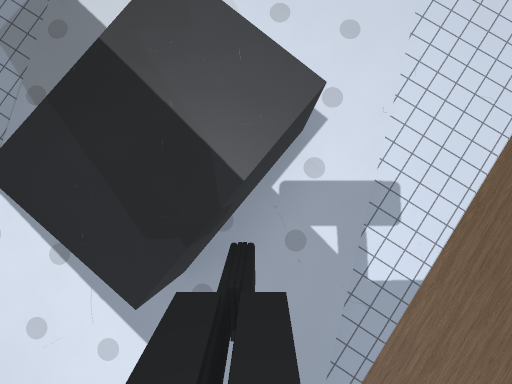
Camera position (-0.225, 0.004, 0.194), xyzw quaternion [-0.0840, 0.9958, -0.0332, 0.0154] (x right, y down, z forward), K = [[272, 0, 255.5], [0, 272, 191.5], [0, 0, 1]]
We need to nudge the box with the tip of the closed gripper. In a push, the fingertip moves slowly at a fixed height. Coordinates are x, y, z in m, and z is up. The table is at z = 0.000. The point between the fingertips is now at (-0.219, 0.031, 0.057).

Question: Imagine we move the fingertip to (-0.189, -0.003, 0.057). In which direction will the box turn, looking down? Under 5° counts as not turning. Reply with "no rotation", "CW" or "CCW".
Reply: no rotation

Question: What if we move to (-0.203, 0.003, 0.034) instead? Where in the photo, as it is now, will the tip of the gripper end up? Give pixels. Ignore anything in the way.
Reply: (226, 204)

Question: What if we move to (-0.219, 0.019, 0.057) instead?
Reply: (247, 238)

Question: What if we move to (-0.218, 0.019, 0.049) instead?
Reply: (245, 237)

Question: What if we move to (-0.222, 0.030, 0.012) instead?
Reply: (252, 249)

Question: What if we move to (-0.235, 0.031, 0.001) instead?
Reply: (270, 251)

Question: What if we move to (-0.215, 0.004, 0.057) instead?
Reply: (244, 208)

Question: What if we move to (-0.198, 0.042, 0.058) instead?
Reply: (196, 277)

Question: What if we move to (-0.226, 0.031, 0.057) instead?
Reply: (255, 264)
